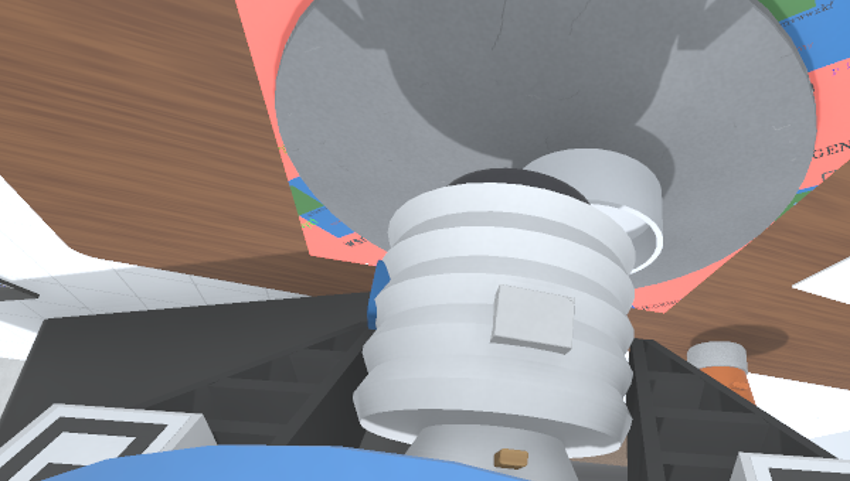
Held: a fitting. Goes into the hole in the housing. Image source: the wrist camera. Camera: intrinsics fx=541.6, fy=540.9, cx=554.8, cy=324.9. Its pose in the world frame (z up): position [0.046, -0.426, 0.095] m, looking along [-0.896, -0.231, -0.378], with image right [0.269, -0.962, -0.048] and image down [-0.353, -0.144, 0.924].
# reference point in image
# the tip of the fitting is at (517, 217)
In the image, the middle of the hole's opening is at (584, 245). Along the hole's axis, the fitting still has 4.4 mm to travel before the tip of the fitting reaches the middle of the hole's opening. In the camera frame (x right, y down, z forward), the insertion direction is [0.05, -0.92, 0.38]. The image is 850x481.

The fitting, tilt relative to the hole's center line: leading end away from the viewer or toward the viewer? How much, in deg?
0.7° toward

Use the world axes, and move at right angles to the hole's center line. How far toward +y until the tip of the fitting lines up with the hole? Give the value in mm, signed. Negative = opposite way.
-15.8

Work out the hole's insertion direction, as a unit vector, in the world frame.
[0.00, 0.00, -1.00]

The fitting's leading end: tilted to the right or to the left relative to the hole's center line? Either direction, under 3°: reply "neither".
neither

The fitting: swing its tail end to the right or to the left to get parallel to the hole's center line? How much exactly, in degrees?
1.2° right

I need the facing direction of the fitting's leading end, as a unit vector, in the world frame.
[0.02, -0.02, -1.00]

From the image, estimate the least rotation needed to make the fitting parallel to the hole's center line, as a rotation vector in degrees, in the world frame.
[1, 1, 0]

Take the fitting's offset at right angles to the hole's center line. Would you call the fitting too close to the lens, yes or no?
Yes

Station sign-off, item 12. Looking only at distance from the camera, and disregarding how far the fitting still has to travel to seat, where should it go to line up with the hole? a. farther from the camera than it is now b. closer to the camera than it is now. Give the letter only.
a
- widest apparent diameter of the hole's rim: 144 px
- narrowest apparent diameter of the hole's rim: 74 px
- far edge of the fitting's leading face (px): (519, 255)
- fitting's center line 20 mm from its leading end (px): (505, 326)
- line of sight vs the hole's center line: 59.3°
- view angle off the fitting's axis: 57.6°
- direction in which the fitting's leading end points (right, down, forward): [0.07, -0.93, 0.37]
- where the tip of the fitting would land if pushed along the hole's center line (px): (519, 195)
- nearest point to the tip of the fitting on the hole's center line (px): (583, 265)
